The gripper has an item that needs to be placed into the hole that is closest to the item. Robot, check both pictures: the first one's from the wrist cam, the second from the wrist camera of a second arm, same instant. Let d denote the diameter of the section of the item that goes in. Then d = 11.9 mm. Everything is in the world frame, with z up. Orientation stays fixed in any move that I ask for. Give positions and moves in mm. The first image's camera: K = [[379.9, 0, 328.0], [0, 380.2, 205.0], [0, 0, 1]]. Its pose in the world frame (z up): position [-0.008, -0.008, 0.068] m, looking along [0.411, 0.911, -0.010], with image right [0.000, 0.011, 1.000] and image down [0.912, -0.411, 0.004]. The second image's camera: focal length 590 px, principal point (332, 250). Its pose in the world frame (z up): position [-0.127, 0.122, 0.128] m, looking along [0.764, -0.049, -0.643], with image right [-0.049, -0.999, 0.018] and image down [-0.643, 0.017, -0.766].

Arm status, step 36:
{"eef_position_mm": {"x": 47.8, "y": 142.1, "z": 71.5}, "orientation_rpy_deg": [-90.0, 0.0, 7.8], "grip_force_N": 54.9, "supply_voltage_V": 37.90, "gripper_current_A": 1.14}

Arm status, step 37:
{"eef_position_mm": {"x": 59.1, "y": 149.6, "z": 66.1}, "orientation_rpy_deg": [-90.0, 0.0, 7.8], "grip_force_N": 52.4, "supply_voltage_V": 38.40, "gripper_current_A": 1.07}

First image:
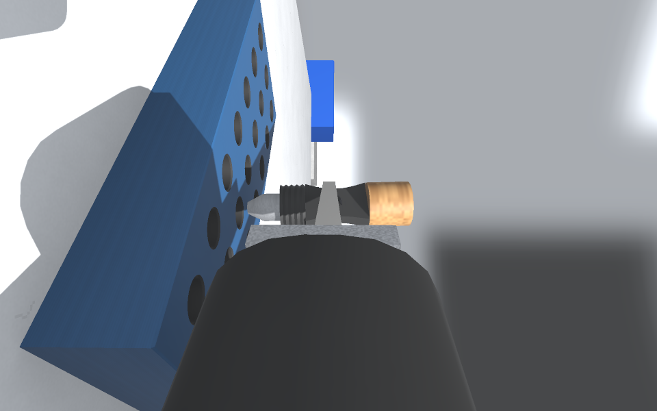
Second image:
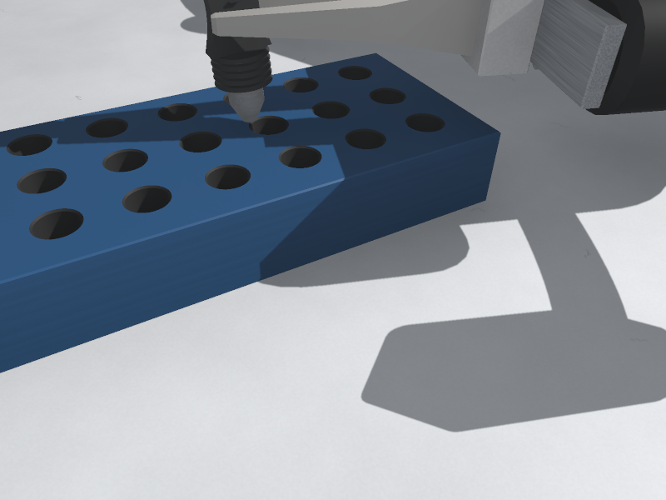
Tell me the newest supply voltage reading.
38.40 V
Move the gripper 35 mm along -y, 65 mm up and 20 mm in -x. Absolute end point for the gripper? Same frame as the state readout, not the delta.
{"x": 39.1, "y": 114.6, "z": 131.1}
